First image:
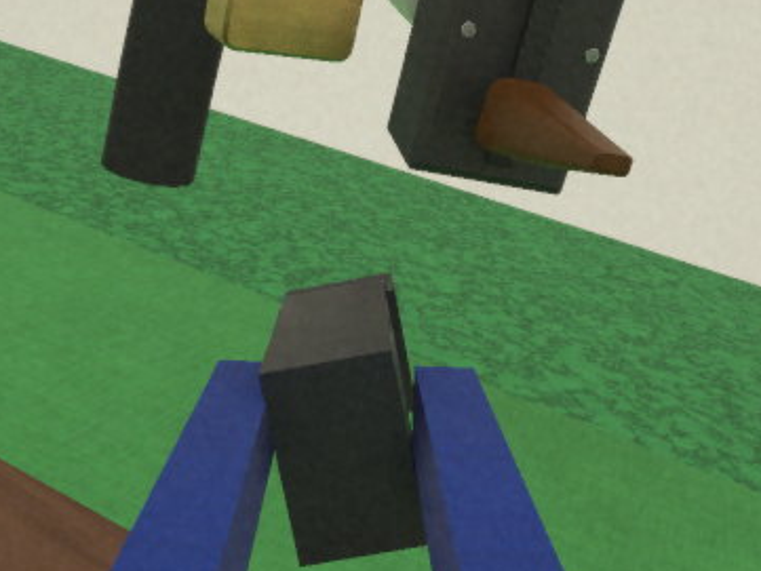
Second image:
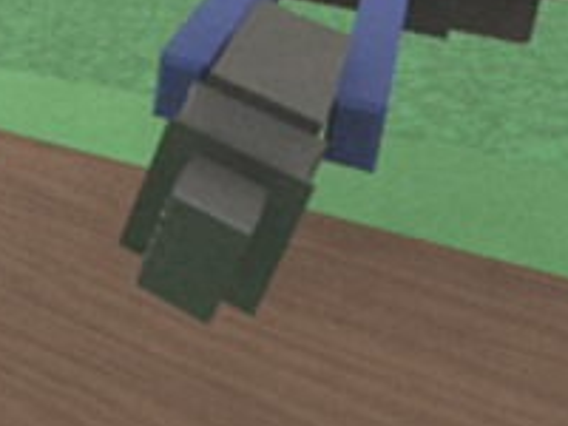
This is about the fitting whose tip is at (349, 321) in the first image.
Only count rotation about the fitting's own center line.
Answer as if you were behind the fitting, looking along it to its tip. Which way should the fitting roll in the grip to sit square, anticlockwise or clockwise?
Clockwise
